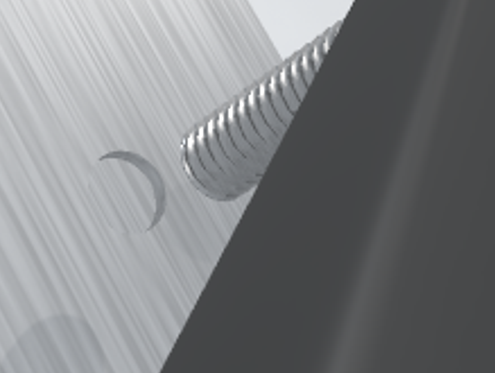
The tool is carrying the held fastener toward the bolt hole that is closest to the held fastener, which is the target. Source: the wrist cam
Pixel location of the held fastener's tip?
[213, 163]
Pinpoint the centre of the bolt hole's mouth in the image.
[128, 191]
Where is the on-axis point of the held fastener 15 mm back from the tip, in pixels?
[272, 122]
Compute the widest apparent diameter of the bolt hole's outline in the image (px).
87 px
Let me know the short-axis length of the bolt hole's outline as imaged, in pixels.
74 px
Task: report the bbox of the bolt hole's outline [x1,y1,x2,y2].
[88, 150, 166, 234]
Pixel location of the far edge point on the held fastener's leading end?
[236, 147]
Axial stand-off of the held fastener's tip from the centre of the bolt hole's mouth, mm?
17.9 mm
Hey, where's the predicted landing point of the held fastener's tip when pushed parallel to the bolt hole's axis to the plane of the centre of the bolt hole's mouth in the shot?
[149, 206]
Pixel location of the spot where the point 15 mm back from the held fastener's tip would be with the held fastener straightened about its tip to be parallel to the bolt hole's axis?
[270, 124]
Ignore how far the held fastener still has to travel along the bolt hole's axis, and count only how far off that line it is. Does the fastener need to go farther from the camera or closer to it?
Closer to the camera, by 2.0 mm.
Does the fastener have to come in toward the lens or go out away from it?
in
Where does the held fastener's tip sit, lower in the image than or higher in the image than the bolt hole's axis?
lower
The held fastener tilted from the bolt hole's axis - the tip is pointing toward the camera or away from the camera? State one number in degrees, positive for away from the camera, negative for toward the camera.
-2.5
